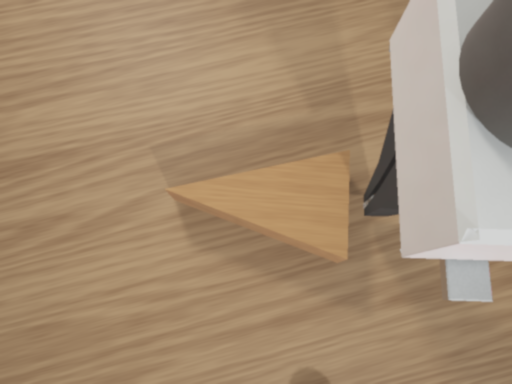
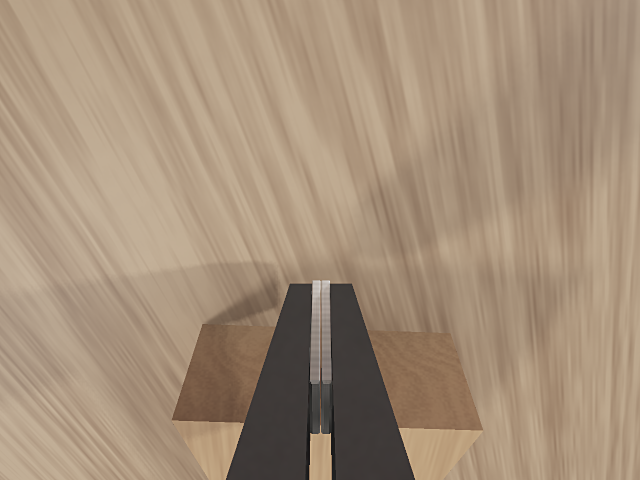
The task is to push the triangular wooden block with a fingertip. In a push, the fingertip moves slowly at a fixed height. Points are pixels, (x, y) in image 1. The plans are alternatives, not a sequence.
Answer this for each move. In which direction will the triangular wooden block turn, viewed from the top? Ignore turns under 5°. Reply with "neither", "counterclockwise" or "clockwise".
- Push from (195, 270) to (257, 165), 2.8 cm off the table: clockwise
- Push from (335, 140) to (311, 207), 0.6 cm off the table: clockwise
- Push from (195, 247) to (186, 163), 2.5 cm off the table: clockwise
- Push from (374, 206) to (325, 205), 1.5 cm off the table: neither
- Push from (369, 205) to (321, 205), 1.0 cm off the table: neither
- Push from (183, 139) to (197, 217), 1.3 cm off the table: counterclockwise
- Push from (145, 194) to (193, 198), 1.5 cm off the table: neither
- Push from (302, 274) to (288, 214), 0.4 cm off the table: counterclockwise
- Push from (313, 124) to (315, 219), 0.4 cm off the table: clockwise
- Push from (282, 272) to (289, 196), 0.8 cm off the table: counterclockwise
